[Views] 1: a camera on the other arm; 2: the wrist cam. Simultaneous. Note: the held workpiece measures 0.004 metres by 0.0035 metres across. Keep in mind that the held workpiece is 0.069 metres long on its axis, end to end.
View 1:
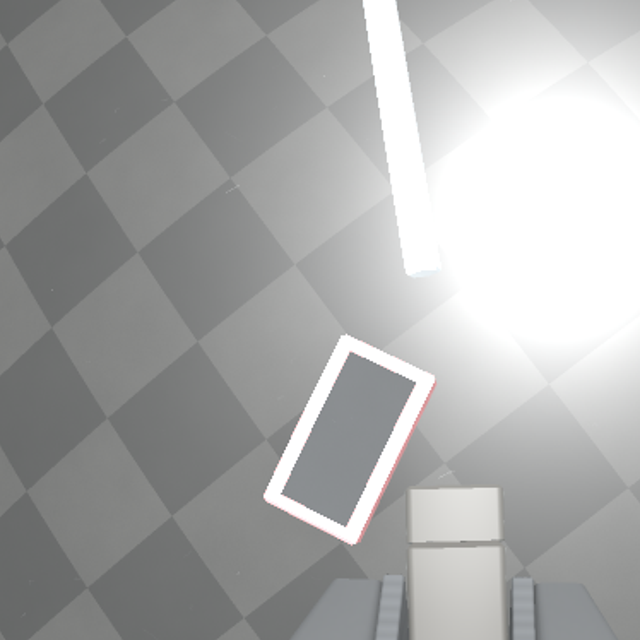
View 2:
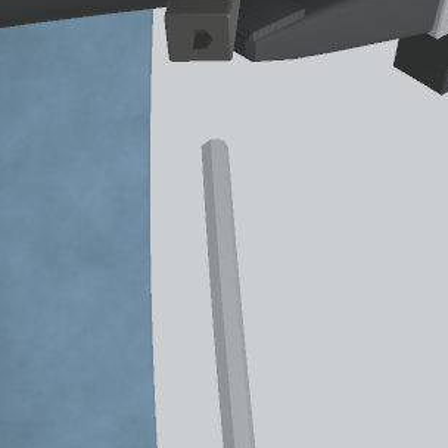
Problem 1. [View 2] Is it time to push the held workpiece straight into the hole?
Not yet. Tilt the held workpiece's back end 9° left and 7° to the near side, pivoting on its tip. Twist it 15° counterclockwise, as seen from its back end. Move the held workpiece 5.1 mm left and 1.9 mm to the near side. Then guide it straight in.
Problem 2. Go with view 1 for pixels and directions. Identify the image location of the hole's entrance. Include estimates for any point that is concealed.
(454, 489)
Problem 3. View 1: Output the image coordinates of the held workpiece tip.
(424, 273)
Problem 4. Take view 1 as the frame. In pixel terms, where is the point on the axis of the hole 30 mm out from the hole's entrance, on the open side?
(448, 233)
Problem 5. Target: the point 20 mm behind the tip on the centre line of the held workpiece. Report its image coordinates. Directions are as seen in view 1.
(396, 109)
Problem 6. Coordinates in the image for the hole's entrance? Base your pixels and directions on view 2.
(198, 39)
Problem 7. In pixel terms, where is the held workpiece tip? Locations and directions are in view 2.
(214, 145)
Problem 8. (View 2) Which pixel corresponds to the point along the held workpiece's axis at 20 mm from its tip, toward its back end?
(223, 264)
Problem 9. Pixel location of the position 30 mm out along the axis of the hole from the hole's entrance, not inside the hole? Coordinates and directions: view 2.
(176, 164)
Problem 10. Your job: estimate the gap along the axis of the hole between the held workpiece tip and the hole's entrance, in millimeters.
23.3 mm
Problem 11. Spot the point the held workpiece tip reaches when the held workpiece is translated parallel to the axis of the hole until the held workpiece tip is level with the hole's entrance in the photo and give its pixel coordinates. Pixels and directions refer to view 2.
(227, 52)
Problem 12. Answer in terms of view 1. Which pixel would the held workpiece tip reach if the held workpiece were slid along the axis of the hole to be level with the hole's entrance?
(427, 486)
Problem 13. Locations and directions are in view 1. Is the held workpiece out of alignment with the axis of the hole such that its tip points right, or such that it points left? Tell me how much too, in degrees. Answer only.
right, 9°
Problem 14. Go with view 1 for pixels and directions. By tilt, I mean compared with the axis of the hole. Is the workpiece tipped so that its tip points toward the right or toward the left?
Its tip points toward the right.
